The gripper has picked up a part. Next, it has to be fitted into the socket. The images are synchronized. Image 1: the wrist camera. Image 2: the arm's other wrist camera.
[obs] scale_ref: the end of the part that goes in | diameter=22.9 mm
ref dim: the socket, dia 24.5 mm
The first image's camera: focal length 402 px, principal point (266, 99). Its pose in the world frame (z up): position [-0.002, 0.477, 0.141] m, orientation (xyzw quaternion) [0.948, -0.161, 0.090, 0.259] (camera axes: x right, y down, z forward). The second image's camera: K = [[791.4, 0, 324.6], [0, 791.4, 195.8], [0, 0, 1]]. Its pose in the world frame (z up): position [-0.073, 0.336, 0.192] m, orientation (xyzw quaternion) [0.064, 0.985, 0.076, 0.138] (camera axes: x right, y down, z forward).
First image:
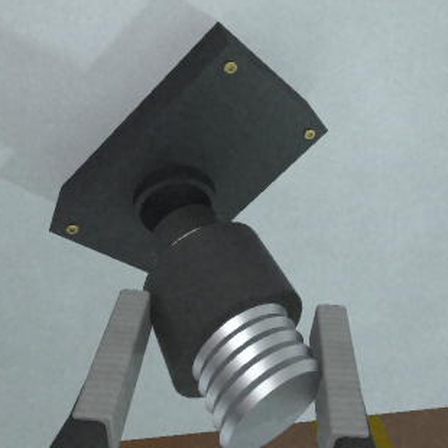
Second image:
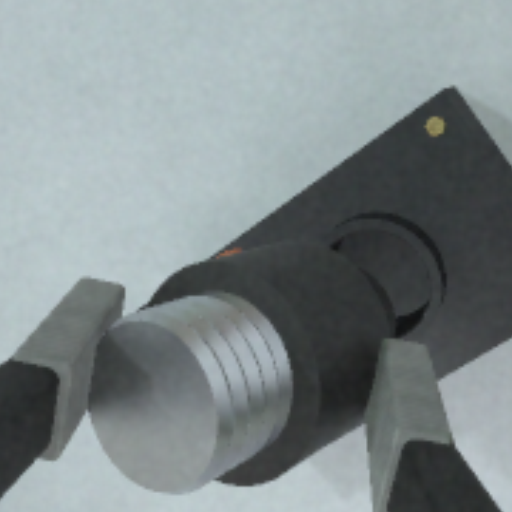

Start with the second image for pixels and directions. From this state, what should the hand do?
Swing the part's back end 15° to the right and 4° toward the bottom of the picture, pivoting on its tip. Shift the part 2 mm to the right and 3 mm toward the top of the picture. Then guide it straight in.
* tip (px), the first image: (184, 231)
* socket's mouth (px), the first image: (176, 212)
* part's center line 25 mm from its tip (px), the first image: (216, 293)
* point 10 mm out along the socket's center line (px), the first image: (178, 233)
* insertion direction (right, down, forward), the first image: [-0.25, -0.46, 0.85]
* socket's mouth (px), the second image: (372, 286)
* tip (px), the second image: (346, 318)
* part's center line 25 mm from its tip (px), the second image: (277, 349)
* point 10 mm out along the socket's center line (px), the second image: (362, 300)
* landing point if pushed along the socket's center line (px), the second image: (361, 299)
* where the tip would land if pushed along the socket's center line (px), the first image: (181, 203)

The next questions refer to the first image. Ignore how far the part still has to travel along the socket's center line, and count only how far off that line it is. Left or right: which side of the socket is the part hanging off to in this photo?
right
